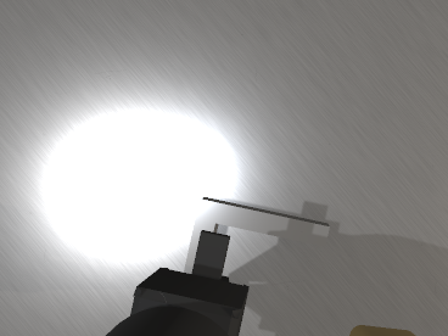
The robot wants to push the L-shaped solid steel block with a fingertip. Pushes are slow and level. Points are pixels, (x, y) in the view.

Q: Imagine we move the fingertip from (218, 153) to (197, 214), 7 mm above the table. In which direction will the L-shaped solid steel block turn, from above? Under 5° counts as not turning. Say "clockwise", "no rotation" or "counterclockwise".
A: counterclockwise
